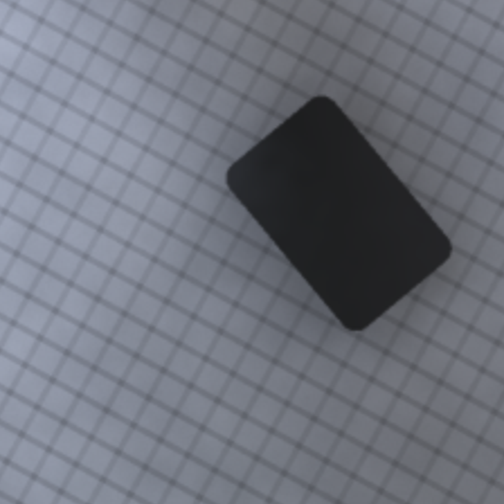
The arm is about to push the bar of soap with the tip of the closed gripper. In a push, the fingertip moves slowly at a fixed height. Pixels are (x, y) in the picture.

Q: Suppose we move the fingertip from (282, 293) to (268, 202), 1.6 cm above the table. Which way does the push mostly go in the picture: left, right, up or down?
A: up

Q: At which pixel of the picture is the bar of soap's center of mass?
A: (340, 215)

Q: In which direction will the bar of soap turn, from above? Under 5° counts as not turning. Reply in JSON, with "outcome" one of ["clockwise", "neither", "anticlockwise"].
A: {"outcome": "clockwise"}
